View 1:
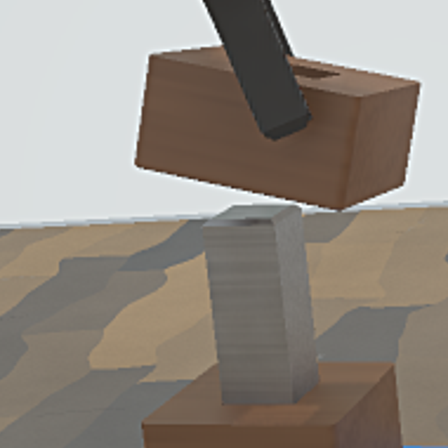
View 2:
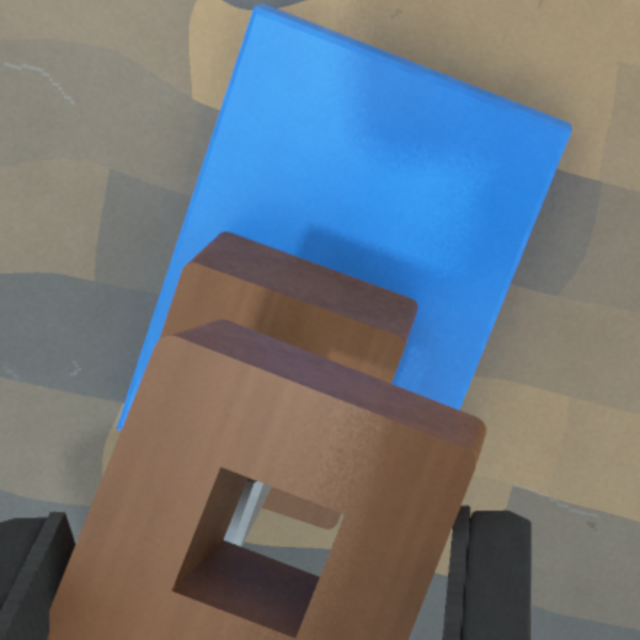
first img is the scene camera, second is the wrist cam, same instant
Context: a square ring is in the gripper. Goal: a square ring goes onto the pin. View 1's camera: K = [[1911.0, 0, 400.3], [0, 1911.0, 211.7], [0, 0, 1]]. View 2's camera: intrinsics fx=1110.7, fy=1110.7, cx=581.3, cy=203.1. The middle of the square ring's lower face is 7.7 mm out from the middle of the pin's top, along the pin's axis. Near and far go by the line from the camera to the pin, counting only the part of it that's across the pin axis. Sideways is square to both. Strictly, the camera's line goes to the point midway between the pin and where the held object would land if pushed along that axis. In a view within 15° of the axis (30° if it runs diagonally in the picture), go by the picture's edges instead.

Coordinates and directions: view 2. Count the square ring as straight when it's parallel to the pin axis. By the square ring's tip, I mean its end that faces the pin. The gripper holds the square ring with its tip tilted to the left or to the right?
The tip is tilted to the right.
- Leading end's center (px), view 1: [273, 176]
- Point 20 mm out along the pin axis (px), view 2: [135, 609]
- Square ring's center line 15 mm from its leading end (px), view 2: [261, 548]

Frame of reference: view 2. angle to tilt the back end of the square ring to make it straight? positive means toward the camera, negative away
-13°
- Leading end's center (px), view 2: [298, 506]
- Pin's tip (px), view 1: [251, 211]
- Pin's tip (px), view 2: [198, 506]

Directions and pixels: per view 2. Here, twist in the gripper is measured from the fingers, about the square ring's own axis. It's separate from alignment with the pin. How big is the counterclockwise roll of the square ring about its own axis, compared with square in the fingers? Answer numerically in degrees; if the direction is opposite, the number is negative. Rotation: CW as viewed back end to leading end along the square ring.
-22
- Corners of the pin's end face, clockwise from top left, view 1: [209, 219], [233, 205], [293, 203], [270, 218]
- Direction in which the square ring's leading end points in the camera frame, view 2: [-0.02, 0.01, 1.00]
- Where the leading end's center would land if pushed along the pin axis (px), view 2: [313, 473]

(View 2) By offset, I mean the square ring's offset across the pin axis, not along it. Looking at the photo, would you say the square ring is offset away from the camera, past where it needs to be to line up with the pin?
No

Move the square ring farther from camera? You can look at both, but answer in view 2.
Yes
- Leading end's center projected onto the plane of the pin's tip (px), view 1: [279, 226]

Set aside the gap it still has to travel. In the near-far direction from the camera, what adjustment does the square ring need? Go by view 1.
Move it farther from the camera.
